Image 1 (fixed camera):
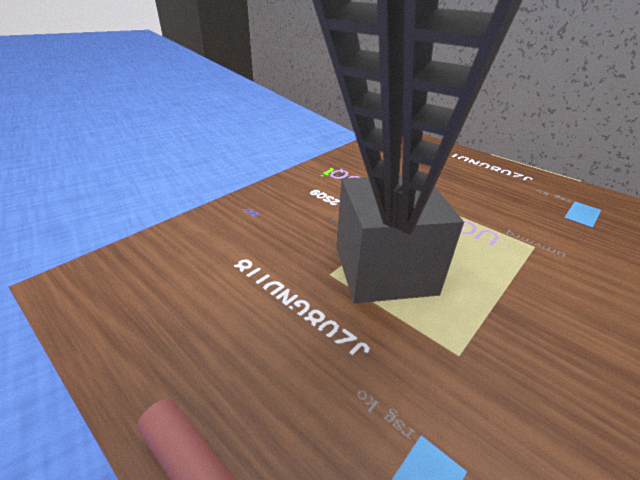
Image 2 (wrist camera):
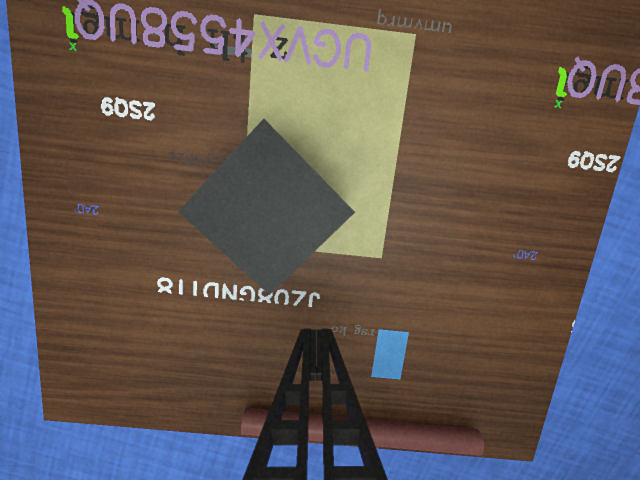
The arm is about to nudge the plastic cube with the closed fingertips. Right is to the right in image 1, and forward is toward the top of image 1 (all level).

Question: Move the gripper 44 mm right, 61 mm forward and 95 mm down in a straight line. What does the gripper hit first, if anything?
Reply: The plastic cube
